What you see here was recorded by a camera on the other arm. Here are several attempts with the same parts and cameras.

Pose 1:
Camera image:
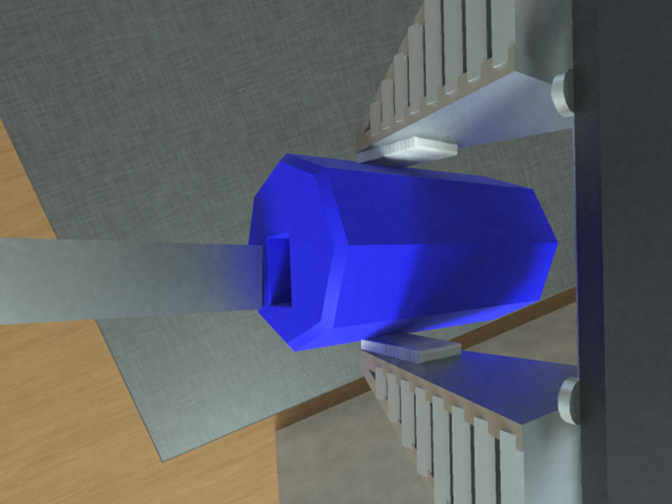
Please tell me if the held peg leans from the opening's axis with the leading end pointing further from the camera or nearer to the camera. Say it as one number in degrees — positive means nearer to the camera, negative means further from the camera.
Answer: -1.2
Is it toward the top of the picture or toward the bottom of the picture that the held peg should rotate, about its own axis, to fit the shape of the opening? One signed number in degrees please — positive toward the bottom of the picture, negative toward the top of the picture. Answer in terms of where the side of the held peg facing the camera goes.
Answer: -1.7
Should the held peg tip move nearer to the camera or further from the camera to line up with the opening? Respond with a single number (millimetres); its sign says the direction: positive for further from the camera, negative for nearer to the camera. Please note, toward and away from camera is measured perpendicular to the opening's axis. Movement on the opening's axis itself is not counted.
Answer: -4.4
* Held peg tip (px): (257, 276)
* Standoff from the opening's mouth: 2.7 mm

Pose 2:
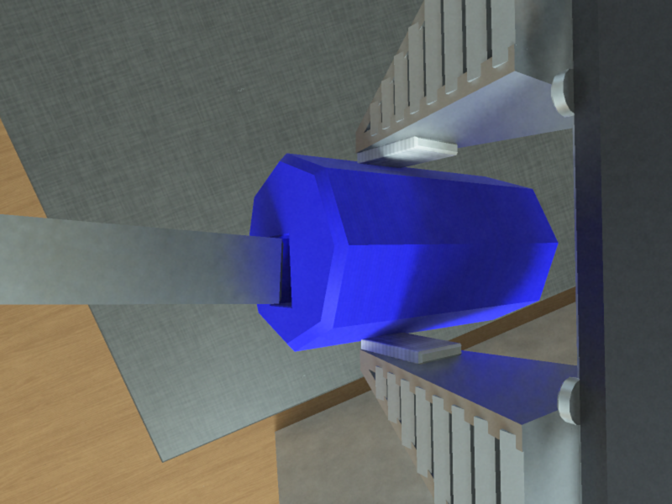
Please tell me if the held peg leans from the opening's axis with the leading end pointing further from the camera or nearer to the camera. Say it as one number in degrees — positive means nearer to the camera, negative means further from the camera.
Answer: 0.0
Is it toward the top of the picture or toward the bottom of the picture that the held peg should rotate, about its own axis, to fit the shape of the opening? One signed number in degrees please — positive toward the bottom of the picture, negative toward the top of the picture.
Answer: -1.6
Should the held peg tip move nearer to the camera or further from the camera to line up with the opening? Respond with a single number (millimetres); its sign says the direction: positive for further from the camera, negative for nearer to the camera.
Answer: -0.5
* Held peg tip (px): (274, 271)
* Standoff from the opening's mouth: 0.6 mm

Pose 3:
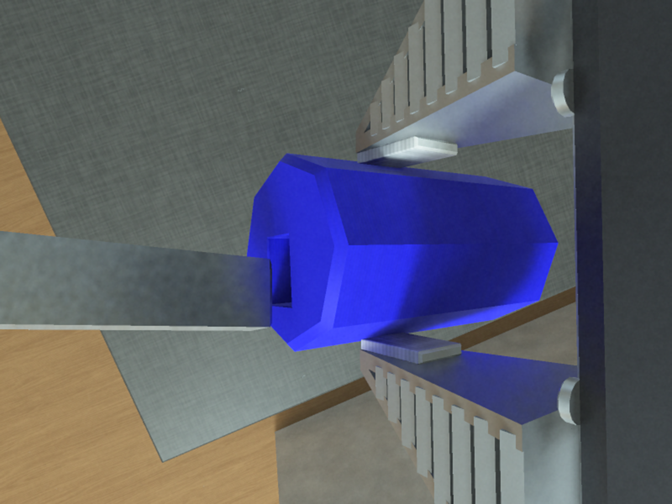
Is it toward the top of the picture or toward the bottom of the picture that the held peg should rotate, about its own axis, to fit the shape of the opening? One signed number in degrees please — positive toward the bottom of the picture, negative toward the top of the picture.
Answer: 9.6
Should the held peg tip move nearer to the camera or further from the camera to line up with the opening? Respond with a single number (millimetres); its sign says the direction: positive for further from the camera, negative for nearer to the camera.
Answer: 2.3
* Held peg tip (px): (264, 295)
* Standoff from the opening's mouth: 4.4 mm

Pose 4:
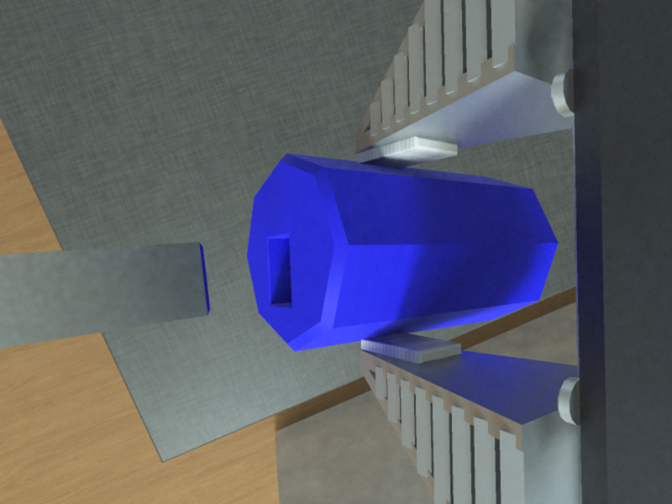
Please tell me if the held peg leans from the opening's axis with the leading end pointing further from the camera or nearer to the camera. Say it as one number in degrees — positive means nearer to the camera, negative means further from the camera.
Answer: -0.2
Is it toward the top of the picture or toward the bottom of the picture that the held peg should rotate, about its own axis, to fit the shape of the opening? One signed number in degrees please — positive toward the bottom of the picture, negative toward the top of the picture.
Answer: 3.9
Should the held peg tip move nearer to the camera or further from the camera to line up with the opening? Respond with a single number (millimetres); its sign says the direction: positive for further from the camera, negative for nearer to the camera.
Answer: 1.3
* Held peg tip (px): (200, 279)
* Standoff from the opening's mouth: 15.9 mm

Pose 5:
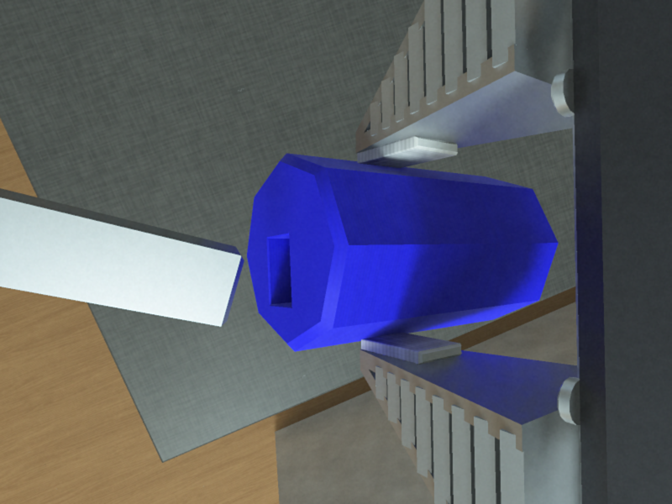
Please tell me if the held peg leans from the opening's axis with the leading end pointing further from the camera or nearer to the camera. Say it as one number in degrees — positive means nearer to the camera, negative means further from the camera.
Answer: 11.6
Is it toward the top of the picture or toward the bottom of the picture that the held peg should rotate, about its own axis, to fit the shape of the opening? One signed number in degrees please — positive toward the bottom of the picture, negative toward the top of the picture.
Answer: -16.3
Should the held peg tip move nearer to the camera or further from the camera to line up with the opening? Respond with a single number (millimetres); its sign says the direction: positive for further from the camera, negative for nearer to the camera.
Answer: 5.2
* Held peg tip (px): (233, 286)
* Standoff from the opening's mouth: 11.5 mm

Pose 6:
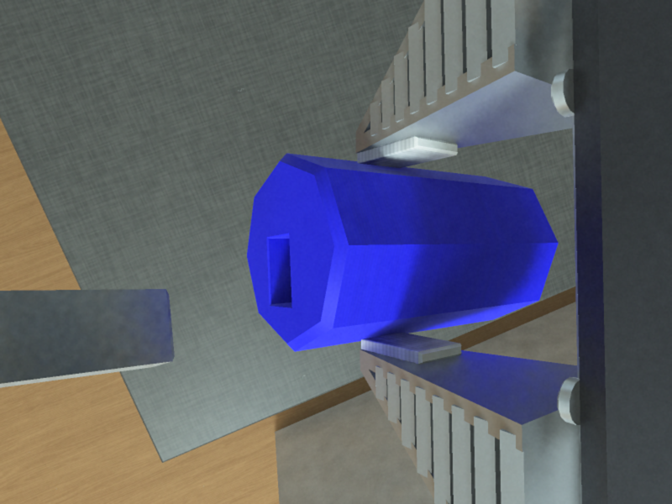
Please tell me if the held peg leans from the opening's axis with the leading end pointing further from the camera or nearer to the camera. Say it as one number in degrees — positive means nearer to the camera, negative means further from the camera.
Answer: -12.2
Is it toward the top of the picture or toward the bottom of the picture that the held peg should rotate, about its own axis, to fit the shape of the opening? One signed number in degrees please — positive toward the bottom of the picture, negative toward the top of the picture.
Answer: 13.9
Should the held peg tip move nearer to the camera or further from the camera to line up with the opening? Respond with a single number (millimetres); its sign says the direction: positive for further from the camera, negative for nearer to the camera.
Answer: -4.1
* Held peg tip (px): (163, 328)
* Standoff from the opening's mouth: 21.3 mm
